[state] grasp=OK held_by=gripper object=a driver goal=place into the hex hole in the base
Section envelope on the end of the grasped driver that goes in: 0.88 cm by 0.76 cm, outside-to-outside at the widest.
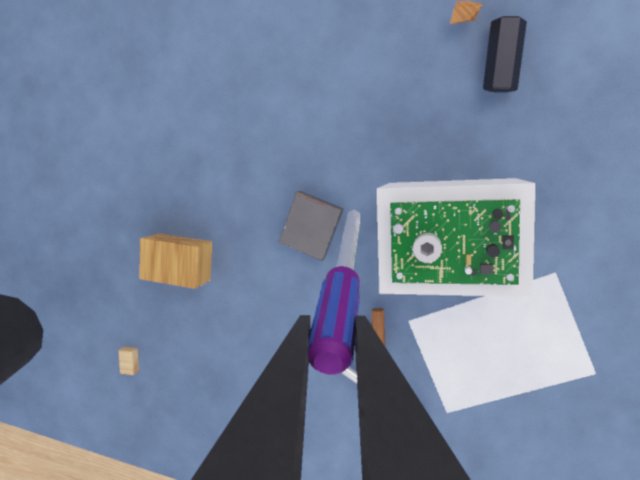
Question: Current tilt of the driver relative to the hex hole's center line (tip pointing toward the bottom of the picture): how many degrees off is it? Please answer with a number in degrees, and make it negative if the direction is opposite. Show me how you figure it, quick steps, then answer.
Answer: Tip at (353, 215)
50 mm back along its center line: (347, 252)
If it were straight, that would be at (337, 225)
The difference has a component of 27.2 px toward the bottom of the picture
At about 1.81 px/mm, that's 27.2 / 1.81 = 15.0 mm
Its back end leans asin(15.0 / 50) = 17° that way, so its tip points toward the top of the picture
=> -17
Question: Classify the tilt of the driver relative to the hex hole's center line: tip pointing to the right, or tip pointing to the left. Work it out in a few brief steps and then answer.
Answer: Tip at (353, 215)
50 mm back along its center line: (347, 252)
If it were straight, that would be at (337, 225)
The difference has a component of 9.3 px to the right
At about 1.8 px/mm, that's 9.3 / 1.8 = 5.2 mm
Its back end leans asin(5.2 / 50) = 6° that way, so its tip points to the left
=> left
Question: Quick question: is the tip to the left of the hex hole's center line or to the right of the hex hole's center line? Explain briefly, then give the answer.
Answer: Tip at (353, 215), hex hole at (427, 249)
Gap along the axis ≈ 5.1 mm
Pushed straight in, it lands at (355, 214)
Its miss has a component of 72.5 px to the left
Scale that way ≈ 1.56 px/mm
Offset = 72.5 / 1.56 = 46.5 mm
=> left
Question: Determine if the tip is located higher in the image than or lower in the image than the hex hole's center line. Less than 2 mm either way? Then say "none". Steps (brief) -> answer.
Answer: Tip at (353, 215), hex hole at (427, 249)
Gap along the axis ≈ 5.1 mm
Pushed straight in, it lands at (355, 214)
Its miss has a component of 32.0 px toward the top of the picture
Scale that way ≈ 1.54 px/mm
Offset = 32.0 / 1.54 = 20.8 mm
=> higher
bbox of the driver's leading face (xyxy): [348, 210, 359, 220]
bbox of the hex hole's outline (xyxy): [420, 242, 433, 256]
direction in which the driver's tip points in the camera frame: [0.13, -0.45, 0.88]
